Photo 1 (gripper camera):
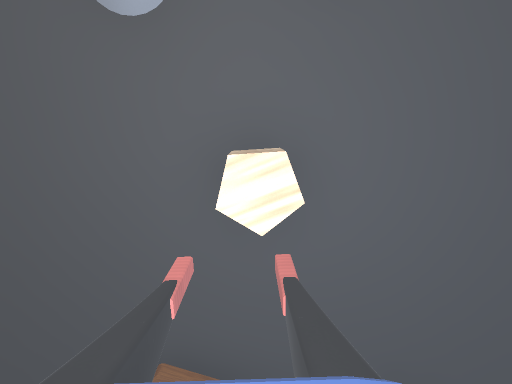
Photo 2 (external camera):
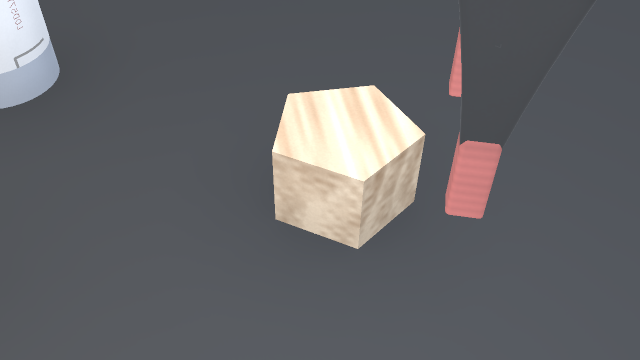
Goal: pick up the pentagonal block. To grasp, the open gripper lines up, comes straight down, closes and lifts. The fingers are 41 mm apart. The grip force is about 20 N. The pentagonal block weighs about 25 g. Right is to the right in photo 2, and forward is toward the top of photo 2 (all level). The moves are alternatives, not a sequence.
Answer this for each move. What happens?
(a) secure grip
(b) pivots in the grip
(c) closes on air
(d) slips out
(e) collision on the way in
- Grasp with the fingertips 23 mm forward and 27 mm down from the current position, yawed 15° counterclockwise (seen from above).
c
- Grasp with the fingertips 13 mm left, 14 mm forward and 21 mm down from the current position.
d
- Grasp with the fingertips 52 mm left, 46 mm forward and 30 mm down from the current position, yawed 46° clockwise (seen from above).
c
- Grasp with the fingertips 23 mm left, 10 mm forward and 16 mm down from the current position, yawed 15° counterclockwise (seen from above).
e
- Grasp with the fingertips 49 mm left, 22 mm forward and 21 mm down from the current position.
a
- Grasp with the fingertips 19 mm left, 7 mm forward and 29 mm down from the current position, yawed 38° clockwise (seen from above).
a
